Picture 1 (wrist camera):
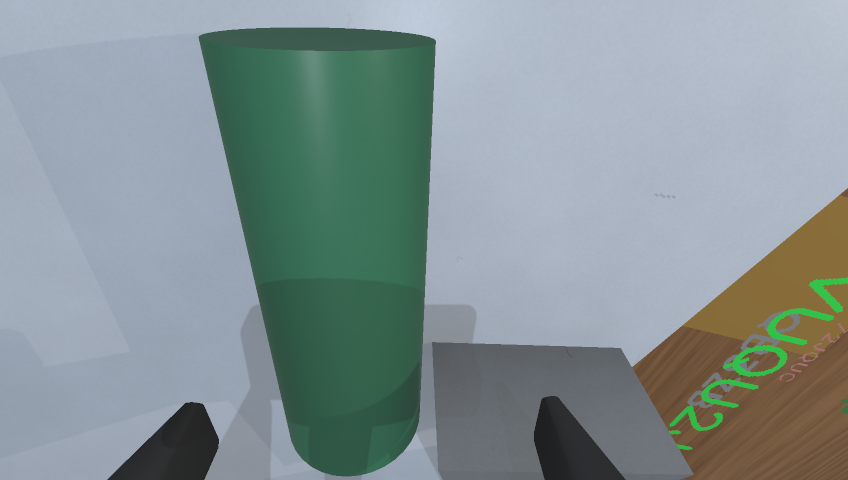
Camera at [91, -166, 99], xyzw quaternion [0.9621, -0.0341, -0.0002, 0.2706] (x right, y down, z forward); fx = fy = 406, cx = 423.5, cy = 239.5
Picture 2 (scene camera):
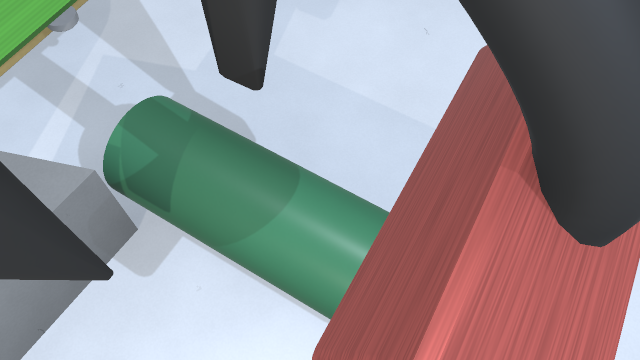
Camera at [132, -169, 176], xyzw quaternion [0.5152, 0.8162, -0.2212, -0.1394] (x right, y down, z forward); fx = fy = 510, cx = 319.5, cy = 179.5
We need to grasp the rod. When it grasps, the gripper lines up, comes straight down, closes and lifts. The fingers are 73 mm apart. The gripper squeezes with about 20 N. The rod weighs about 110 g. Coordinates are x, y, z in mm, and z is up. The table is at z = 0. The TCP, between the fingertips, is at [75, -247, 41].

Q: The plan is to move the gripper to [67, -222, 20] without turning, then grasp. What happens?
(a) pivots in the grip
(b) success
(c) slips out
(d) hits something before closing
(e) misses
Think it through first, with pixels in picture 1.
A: Open fingertips: [182, 277] and [489, 274]
Their height above the table: 20 mm
Way in: clear.
The fingers overlap it by 19 mm from their tips.
Width at the pads: 39 mm
Once gripped, the pads press on it about 5° from head-on.
Weight: about 110 g
Center of mass: [344, 275], 0 mm horizontally from the middle of where it's gripped
The pads can hold that.
Answer: b

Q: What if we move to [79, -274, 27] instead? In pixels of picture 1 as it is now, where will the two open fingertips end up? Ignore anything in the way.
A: [277, 434] and [530, 430]
